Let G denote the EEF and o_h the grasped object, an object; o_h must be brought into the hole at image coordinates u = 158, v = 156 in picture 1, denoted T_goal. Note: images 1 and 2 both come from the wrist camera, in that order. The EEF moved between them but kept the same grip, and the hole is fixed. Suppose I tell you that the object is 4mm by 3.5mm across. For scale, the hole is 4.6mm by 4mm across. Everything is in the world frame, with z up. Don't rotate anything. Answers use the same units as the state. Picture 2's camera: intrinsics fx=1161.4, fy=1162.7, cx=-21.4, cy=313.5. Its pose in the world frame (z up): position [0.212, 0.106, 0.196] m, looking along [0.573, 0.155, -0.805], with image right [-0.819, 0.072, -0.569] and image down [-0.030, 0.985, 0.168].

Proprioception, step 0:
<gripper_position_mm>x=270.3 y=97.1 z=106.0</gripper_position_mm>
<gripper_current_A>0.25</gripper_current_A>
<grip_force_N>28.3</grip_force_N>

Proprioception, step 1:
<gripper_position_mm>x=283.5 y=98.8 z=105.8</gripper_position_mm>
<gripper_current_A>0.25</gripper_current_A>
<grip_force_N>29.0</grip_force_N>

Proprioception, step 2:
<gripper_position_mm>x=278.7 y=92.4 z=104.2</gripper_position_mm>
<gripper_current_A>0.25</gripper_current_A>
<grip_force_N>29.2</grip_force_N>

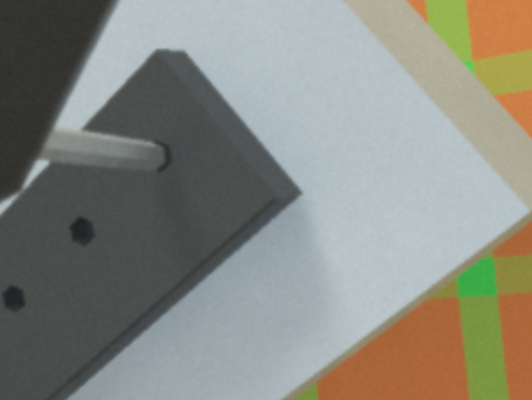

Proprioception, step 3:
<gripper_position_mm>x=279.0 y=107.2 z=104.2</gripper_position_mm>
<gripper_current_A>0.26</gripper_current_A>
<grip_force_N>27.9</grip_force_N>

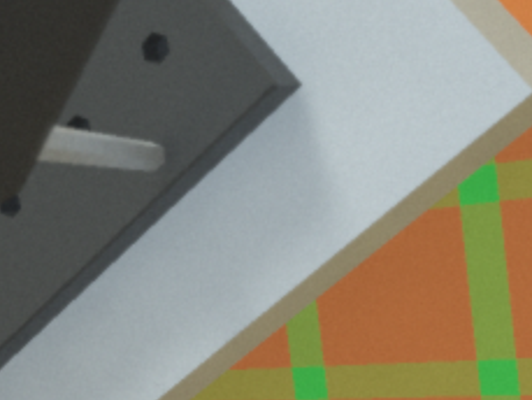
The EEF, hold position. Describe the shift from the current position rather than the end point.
x=0.0 y=0.0 z=0.0
